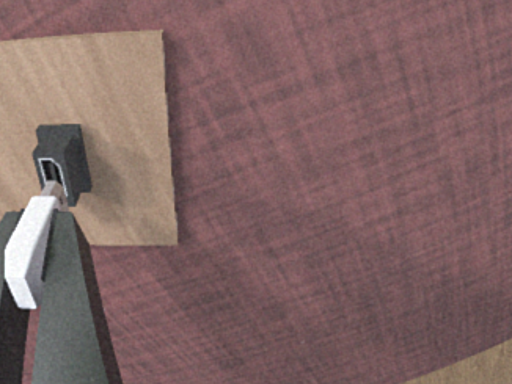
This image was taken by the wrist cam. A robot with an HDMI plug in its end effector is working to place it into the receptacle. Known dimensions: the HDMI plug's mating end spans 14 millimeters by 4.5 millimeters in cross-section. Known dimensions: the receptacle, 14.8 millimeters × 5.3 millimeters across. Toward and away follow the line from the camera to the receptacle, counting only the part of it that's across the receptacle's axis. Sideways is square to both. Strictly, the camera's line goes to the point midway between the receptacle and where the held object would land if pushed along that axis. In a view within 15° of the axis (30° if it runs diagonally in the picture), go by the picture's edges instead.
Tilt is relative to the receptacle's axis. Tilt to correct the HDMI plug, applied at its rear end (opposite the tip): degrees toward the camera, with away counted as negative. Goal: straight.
-2°
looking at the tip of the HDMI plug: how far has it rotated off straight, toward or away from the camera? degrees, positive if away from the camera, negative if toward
+2°
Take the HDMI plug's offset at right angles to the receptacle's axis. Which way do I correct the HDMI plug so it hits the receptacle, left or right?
left
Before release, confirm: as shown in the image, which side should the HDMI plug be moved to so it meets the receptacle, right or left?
Left
